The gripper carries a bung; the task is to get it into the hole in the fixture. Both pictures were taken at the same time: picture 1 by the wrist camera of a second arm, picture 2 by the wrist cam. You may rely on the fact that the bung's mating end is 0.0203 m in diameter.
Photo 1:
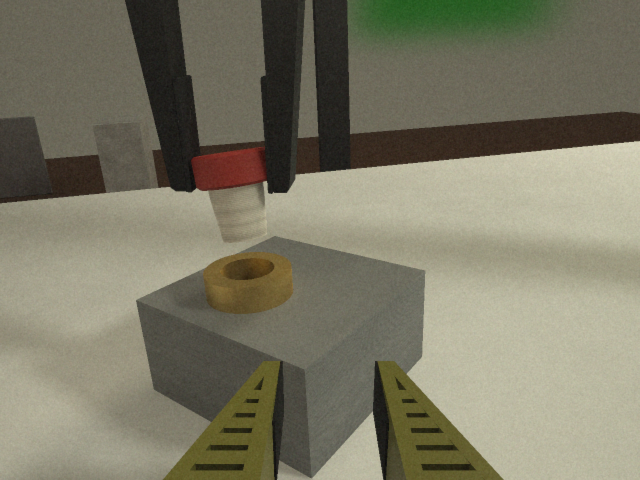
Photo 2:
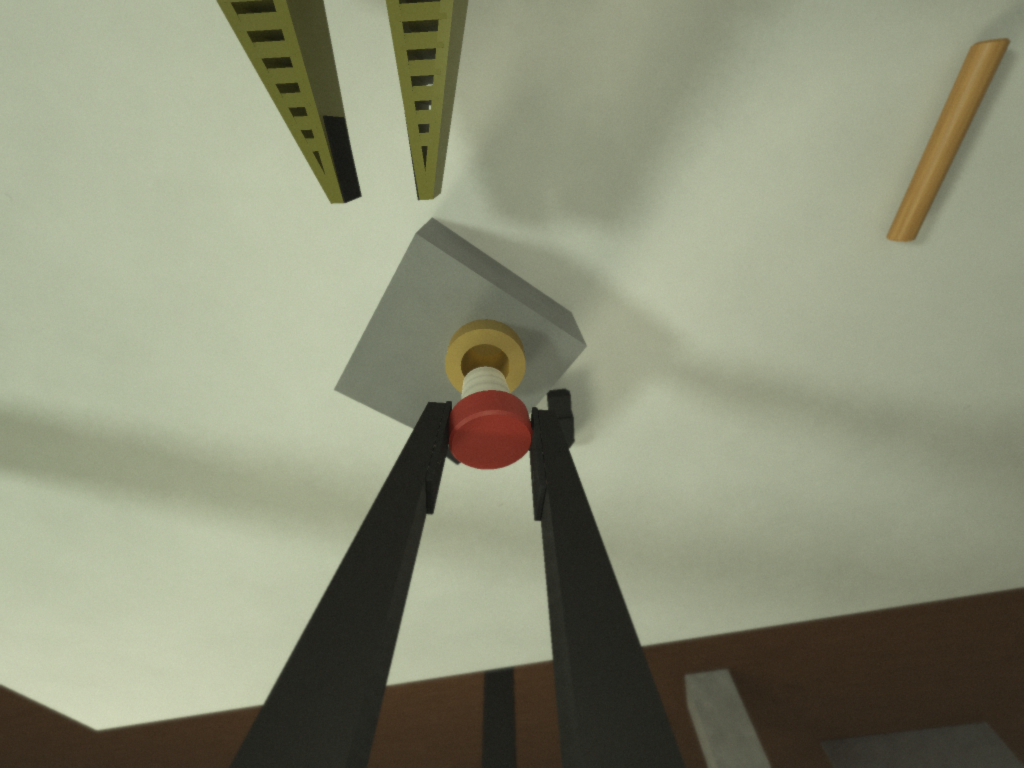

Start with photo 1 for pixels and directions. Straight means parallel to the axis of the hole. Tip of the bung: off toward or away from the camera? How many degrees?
Toward, 9°
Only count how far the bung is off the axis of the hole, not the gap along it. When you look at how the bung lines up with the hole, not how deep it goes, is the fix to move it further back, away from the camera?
No
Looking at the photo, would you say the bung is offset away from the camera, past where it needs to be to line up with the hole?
Yes
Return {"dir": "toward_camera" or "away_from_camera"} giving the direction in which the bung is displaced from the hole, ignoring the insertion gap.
{"dir": "away_from_camera"}
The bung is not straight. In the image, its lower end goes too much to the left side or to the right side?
right
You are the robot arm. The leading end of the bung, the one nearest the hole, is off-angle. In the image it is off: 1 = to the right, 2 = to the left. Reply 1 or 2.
1
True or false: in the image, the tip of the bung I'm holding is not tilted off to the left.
True
